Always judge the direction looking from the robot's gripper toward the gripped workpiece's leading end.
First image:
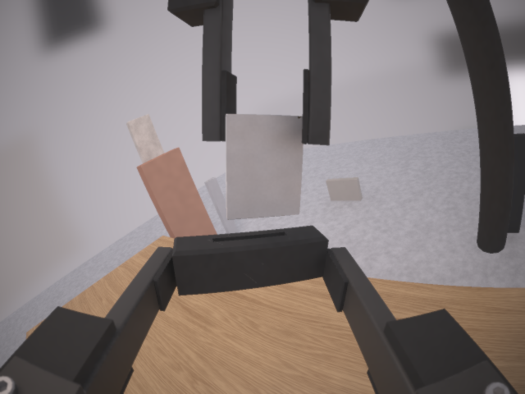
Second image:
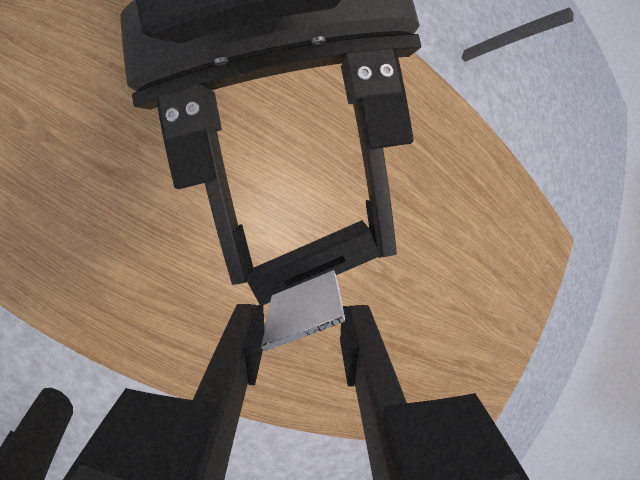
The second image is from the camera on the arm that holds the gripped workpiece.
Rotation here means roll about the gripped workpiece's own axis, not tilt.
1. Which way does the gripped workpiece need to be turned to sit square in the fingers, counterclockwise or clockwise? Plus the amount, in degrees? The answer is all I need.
clockwise, 25 deg
